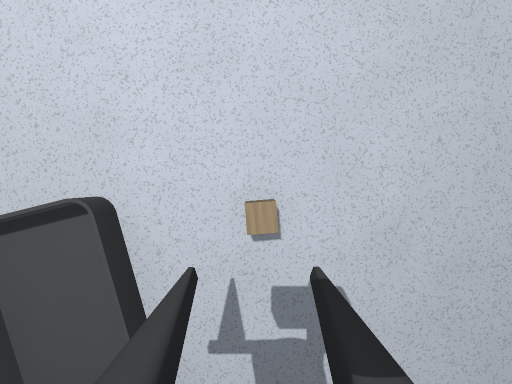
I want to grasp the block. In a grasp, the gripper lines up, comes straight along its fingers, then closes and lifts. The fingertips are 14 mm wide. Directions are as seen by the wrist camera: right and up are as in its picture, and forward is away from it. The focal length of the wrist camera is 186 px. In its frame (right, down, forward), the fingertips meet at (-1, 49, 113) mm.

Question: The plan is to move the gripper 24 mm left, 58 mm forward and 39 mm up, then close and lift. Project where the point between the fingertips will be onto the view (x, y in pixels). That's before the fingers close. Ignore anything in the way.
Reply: (228, 202)

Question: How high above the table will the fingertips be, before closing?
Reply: 9 mm

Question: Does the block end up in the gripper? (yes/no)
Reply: no

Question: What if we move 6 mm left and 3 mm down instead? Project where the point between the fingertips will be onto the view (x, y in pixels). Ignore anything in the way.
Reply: (244, 276)

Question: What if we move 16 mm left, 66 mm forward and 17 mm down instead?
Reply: (237, 260)
